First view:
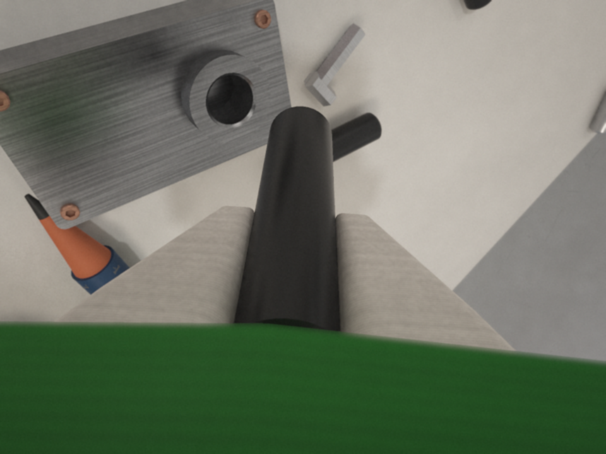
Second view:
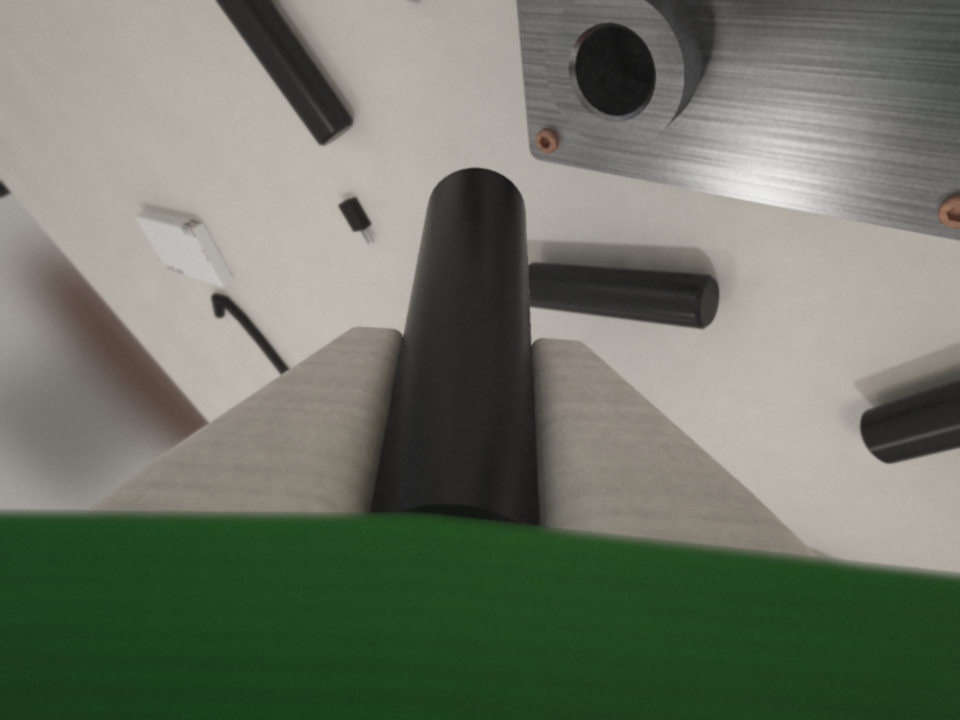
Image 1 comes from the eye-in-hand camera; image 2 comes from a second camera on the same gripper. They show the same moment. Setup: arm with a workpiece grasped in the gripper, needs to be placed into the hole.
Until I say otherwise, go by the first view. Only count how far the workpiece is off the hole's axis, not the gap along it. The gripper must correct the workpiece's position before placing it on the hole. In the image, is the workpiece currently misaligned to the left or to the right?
To the left
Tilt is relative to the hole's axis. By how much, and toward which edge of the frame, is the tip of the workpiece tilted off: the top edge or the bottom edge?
6° toward the top edge
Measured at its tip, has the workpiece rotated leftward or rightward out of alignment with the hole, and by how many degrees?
Rightward, 34°
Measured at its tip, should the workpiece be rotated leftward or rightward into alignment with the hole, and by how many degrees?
Leftward, 34°
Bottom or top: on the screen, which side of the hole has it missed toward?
top
